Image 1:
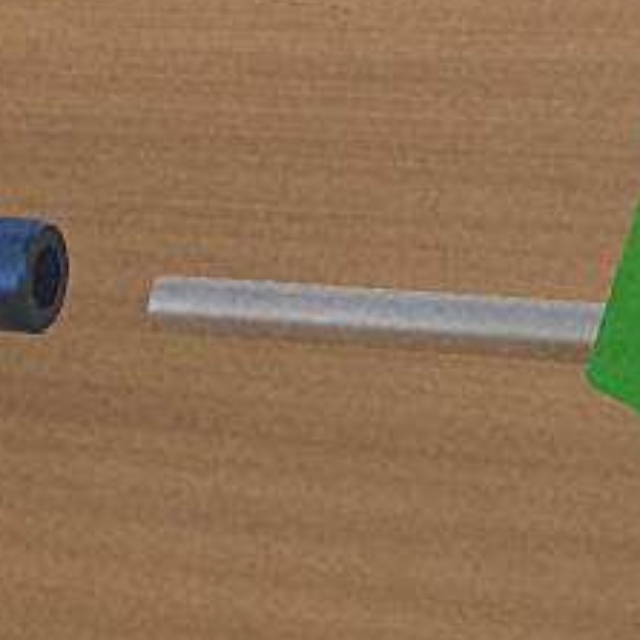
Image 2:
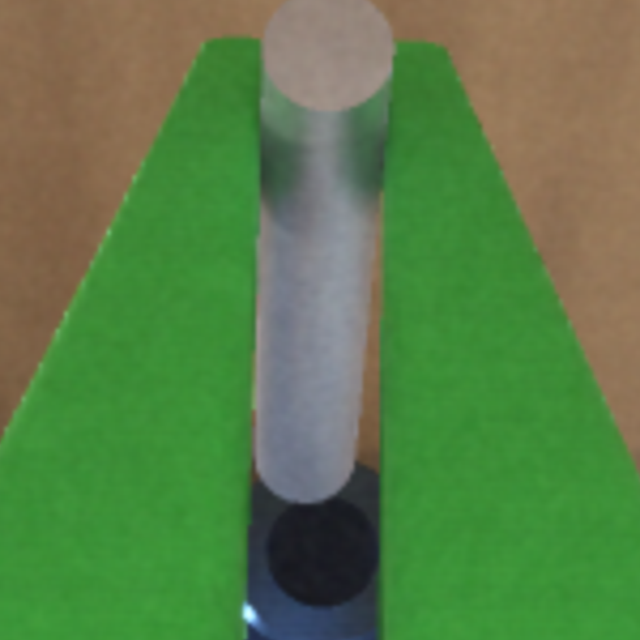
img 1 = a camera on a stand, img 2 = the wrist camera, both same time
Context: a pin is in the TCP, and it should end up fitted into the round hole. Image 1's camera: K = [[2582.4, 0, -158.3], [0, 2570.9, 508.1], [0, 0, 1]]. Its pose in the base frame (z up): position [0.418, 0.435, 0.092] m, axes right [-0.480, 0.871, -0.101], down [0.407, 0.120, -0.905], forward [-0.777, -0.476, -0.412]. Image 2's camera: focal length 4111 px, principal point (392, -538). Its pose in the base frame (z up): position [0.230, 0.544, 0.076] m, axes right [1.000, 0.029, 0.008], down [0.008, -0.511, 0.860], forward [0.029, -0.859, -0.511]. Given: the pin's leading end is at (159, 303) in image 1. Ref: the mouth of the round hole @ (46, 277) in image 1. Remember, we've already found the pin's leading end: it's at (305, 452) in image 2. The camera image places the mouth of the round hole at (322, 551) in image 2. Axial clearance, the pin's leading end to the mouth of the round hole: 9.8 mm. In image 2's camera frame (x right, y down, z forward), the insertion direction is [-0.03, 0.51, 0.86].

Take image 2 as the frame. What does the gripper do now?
Move the pin 1.0 mm right and 1.8 mm closer to the camera. Then slide it straight in.
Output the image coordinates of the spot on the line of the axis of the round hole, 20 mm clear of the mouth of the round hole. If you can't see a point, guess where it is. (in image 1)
(272, 296)
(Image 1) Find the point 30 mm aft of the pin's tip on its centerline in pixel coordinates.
(519, 328)
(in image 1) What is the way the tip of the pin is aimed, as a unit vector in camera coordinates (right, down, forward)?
[-0.87, -0.10, 0.49]
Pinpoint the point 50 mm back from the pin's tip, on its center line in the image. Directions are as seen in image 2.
(327, 64)
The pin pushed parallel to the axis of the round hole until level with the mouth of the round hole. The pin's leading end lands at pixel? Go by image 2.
(303, 513)
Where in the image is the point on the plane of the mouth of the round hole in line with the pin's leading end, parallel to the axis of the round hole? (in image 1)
(52, 294)
